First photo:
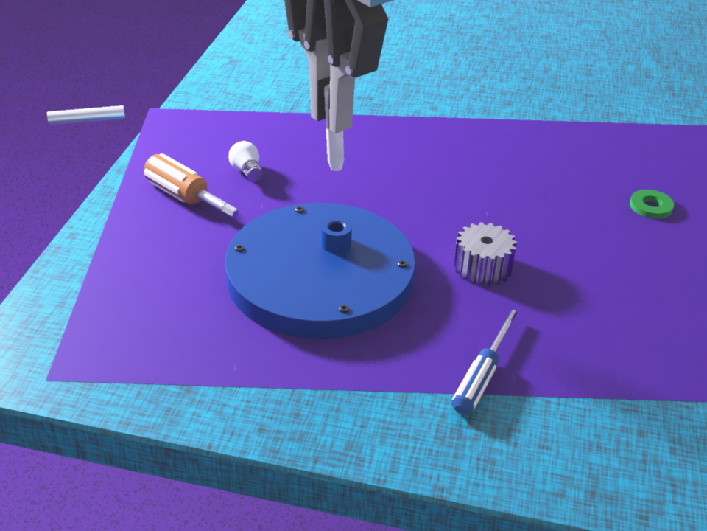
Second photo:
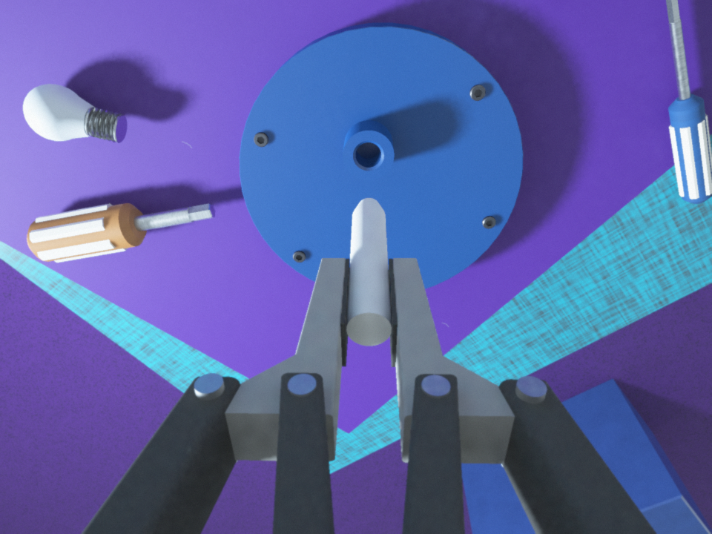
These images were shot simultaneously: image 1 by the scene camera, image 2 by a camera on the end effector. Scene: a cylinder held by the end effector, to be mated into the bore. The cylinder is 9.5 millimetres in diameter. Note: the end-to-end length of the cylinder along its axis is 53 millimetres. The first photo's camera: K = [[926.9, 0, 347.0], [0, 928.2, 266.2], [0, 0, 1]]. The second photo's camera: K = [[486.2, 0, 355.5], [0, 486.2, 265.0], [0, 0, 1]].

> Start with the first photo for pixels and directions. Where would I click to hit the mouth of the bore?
(336, 226)

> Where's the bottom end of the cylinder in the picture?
(336, 167)

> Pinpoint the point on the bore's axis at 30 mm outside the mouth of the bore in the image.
(337, 185)

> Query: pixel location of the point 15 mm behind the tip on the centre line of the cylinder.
(335, 146)

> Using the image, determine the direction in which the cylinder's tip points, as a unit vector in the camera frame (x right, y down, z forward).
[0.03, 0.75, 0.66]

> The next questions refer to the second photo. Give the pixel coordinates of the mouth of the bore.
(368, 156)

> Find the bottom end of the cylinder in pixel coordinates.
(368, 207)

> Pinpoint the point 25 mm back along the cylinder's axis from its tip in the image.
(369, 254)

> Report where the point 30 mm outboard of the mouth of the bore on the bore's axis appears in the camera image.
(368, 186)

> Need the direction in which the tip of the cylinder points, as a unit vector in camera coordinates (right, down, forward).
[0.02, -0.58, 0.81]

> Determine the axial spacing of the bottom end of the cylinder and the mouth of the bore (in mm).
43.3

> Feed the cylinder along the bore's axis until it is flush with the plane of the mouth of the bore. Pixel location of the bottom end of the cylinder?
(369, 158)

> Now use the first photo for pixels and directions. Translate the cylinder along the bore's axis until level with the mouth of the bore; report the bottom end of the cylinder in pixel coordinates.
(335, 227)

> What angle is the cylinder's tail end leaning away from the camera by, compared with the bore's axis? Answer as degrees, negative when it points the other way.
-2

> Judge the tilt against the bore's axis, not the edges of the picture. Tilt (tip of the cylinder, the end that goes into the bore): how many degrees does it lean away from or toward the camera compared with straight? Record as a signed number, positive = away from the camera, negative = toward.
2°

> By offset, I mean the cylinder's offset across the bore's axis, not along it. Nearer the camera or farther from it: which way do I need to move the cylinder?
Farther from it.

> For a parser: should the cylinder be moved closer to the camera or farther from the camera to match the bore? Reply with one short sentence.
It should be moved farther from the camera.

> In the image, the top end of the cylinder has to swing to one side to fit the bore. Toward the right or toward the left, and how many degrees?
Toward the right, 3°

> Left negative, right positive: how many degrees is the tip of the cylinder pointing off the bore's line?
3°

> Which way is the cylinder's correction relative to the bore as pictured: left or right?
Right

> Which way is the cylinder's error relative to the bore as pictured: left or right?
Left
